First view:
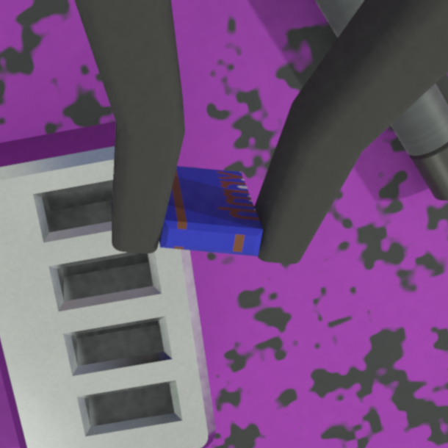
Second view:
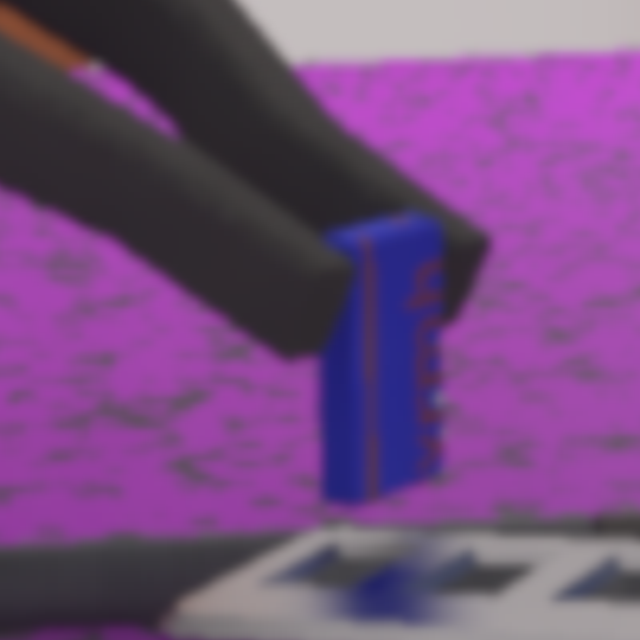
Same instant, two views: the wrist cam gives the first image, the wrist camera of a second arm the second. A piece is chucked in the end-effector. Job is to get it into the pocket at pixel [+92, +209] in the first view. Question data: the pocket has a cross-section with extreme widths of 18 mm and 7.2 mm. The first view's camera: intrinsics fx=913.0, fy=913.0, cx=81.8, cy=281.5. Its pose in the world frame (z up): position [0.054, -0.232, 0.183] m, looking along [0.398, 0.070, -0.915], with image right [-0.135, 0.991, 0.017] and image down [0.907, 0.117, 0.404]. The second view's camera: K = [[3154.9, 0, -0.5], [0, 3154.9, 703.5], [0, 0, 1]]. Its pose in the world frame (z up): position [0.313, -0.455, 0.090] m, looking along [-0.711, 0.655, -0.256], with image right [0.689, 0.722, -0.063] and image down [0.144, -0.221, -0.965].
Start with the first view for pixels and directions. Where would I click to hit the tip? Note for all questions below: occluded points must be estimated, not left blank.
(196, 178)

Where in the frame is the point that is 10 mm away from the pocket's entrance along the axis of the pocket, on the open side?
(93, 227)

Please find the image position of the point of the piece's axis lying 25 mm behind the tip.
(209, 232)

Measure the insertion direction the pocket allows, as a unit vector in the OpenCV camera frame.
[-0.02, -0.40, 0.91]

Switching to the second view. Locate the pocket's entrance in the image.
(342, 563)

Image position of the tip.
(383, 492)

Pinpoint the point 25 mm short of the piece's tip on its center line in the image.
(378, 258)

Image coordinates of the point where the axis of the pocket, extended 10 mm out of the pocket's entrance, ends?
(338, 465)

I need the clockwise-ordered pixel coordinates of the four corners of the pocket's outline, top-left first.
(272, 581), (342, 542), (408, 545), (341, 585)

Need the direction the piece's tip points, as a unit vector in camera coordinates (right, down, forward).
[0.06, 0.95, 0.32]

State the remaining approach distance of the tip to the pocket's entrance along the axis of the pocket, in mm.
3.1 mm

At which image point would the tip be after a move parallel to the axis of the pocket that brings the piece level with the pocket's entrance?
(384, 521)

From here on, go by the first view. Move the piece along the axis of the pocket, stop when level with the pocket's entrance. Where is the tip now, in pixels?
(194, 173)

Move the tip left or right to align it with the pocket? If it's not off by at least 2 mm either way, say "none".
Left

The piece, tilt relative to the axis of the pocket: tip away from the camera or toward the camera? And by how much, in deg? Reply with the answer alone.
Toward, 2 degrees

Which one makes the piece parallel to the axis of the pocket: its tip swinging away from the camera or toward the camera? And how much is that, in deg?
Away, 2 degrees

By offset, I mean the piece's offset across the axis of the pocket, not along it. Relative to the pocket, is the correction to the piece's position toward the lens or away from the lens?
Away from the lens

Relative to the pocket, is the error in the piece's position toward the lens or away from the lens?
Toward the lens

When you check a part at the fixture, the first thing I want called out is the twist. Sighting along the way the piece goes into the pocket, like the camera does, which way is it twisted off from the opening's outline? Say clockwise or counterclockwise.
clockwise

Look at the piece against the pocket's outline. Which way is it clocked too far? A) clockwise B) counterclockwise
A

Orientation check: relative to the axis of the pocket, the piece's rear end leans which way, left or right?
Left
